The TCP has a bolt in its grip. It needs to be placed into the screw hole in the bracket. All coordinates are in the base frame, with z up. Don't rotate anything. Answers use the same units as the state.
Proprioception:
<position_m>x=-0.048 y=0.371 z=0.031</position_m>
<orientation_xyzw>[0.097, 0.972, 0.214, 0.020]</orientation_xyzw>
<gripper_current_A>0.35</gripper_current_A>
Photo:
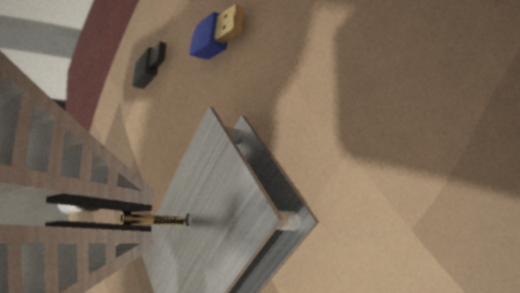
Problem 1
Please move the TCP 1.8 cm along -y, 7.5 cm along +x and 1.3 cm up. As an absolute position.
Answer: x=0.027 y=0.353 z=0.044
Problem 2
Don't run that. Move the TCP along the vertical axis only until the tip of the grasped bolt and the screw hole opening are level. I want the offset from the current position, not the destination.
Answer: x=0.000 y=0.000 z=-0.002
